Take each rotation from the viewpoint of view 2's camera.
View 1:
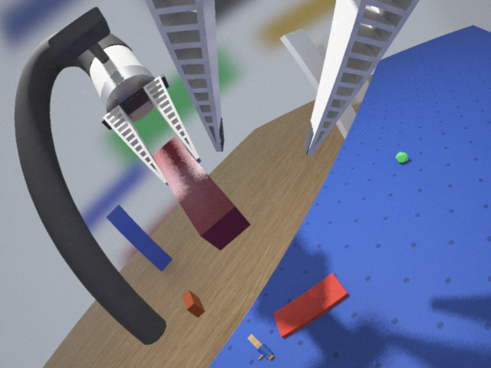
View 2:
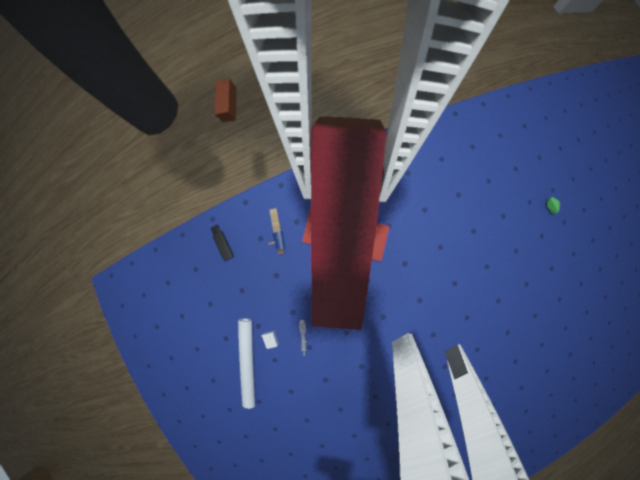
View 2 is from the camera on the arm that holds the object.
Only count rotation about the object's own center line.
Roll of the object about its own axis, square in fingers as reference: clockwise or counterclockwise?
Clockwise
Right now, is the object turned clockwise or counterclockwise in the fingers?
Clockwise
